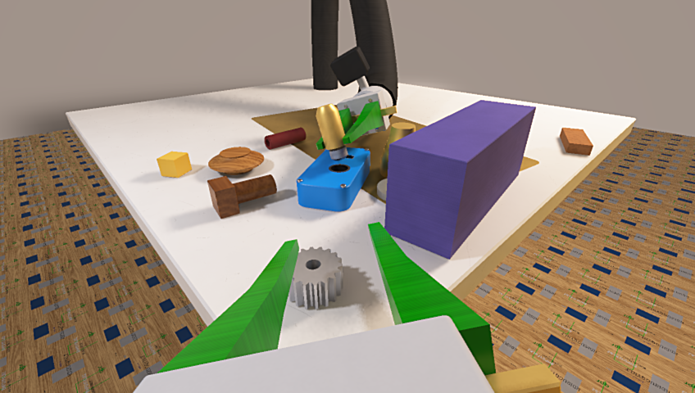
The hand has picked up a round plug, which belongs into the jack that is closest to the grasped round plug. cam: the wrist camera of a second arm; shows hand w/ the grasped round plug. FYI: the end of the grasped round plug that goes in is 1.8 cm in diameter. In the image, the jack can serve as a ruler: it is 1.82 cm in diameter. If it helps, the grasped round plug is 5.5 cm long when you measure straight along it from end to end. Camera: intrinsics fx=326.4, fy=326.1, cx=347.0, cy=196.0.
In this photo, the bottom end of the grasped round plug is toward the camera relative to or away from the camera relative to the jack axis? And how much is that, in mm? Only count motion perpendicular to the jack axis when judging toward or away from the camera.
Hard to tell from this view: probably between 1.0 mm away and 13.0 mm away. A closer look or another angle would help.

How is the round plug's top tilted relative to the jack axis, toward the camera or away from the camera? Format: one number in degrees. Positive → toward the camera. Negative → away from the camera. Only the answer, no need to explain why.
-7

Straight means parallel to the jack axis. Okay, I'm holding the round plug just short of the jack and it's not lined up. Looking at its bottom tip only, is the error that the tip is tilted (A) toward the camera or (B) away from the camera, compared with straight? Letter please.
A

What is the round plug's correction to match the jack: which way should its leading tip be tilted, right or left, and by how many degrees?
Left, 15 degrees

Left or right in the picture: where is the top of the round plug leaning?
Left

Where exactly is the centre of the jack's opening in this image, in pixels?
[339, 168]

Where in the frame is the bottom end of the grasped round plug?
[340, 158]

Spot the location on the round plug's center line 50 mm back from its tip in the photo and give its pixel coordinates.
[326, 110]

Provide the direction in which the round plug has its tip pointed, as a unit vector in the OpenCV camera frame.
[0.27, 0.90, 0.35]

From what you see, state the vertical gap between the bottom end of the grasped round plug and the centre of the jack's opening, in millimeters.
9.1 mm

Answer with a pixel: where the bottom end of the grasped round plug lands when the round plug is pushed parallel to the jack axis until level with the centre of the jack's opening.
[340, 166]

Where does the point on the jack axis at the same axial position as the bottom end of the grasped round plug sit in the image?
[339, 160]
